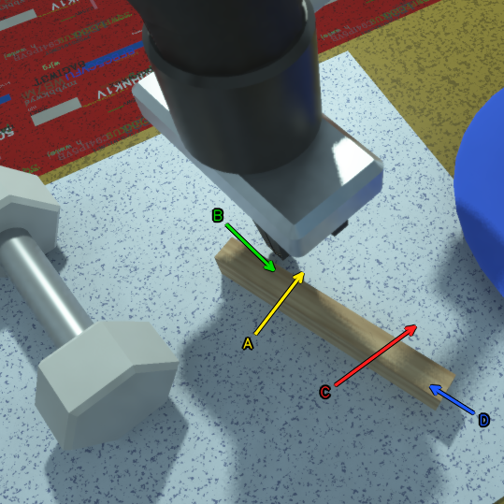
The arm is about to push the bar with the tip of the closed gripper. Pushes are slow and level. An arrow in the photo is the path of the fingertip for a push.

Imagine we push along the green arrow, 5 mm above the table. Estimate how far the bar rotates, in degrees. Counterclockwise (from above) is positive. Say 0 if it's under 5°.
0
